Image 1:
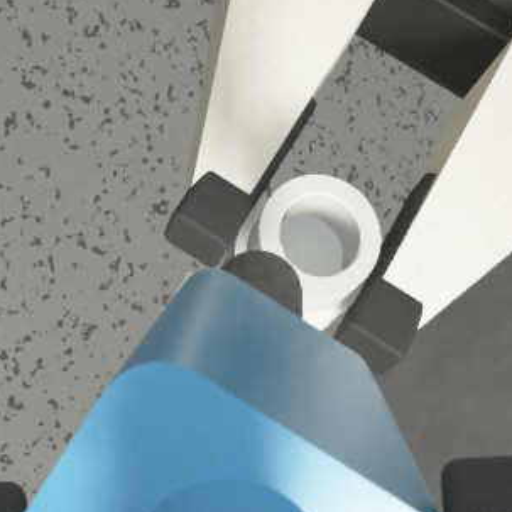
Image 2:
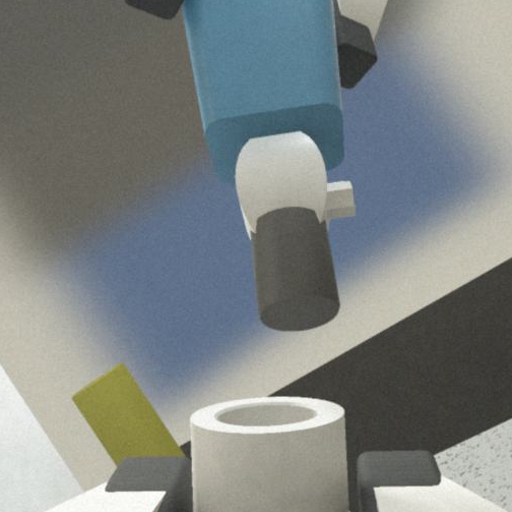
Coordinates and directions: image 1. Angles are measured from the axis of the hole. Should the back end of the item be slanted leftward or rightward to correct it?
It should be slanted rightward.
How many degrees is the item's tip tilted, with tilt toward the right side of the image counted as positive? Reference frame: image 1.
10.1°
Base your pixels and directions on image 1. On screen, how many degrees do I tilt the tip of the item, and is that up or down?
29.0°, down
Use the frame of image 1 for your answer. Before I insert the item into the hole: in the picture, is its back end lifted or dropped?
Dropped
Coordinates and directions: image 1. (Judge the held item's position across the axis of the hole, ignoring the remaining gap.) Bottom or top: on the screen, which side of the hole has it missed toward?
bottom
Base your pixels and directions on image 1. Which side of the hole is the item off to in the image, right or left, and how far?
Left, 10.5 mm
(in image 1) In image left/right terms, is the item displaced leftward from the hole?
Yes
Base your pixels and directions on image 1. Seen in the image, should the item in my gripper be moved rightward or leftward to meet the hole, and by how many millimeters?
Rightward, 10.5 mm
